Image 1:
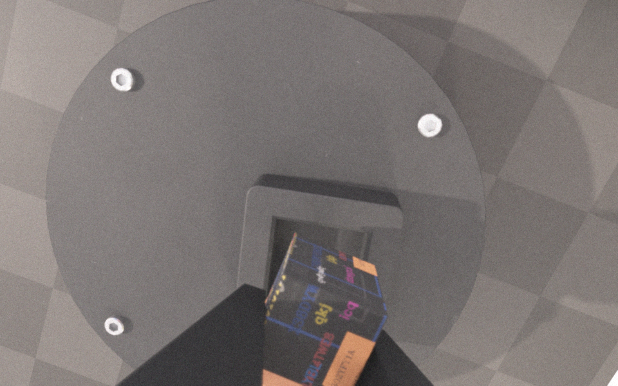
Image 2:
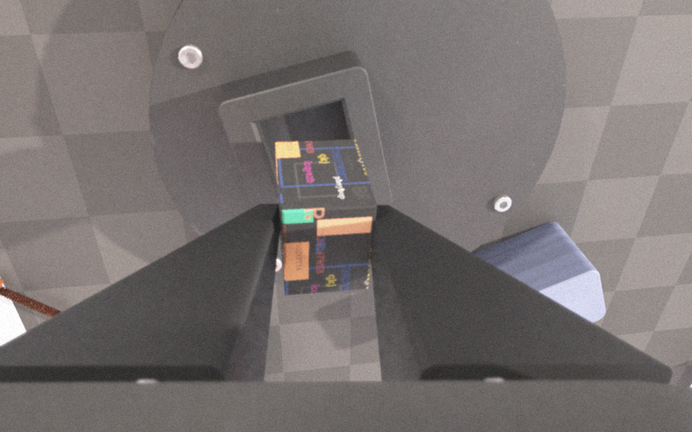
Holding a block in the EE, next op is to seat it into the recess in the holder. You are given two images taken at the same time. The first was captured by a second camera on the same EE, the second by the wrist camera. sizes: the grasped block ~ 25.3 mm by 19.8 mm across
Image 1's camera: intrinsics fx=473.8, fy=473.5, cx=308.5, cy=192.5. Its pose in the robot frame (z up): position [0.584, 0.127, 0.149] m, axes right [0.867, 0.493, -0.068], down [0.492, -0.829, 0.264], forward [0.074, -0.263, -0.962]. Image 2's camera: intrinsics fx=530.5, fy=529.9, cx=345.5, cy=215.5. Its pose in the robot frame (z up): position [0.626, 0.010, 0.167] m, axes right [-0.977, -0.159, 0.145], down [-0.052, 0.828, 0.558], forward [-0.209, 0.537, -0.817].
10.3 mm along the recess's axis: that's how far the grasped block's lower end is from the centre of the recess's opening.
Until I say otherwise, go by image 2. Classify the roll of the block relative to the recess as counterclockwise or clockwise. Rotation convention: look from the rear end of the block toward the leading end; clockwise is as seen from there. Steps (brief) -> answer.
Across its leading end, its midline runs from [278, 184] to [350, 180]
Matched to the recess, that would run from [279, 191] to [350, 173]
So it's rolled about 14° clockwise
Answer: clockwise

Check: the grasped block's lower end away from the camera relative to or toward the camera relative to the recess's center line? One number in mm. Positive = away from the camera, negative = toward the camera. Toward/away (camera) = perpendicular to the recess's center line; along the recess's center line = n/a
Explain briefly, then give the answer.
Image 2: leading end at [315, 182], recess at [312, 160]
Image 1: leading end at [313, 295], recess at [313, 279]
Let g be the gap along the axis, d the offset away from image 2's camera, and s the offset to the right in image 2
s ≈ -0.4 mm
In image 2 it looks 5.7 mm out along the axis: 0.48 g + 0.88 d = 5.7
In image 1 it looks 3.8 mm out along the axis: 0.44 g - 0.89 d - 0.09 s = 3.8
Solving: g = 10.3 mm, d = 0.9 mm
Answer: 0.9

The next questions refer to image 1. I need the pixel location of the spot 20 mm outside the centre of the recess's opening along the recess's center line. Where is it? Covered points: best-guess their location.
[308, 320]

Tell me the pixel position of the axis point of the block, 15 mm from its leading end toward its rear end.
[311, 325]

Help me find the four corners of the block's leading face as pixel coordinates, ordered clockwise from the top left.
[296, 234], [372, 265], [330, 354], [257, 324]

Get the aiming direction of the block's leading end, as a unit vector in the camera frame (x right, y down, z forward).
[0.05, -0.18, 0.98]

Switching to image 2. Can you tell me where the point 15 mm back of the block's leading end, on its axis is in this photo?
[321, 218]

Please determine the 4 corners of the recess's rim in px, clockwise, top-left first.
[255, 124], [341, 101], [363, 192], [285, 212]

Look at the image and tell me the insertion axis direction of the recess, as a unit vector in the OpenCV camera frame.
[-0.15, -0.56, 0.82]

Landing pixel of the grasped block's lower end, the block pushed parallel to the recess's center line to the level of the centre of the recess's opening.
[311, 163]

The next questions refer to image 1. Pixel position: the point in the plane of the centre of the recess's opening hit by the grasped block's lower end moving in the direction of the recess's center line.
[316, 276]

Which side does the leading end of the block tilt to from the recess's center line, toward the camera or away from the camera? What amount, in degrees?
5 degrees away
